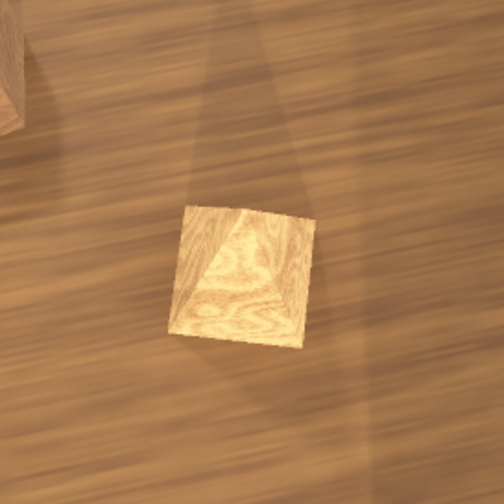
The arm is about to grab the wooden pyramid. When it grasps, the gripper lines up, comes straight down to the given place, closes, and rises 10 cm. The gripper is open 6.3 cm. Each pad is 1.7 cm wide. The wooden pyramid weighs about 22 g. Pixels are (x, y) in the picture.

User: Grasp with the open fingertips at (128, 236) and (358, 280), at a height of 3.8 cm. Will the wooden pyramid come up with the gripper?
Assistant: Yes
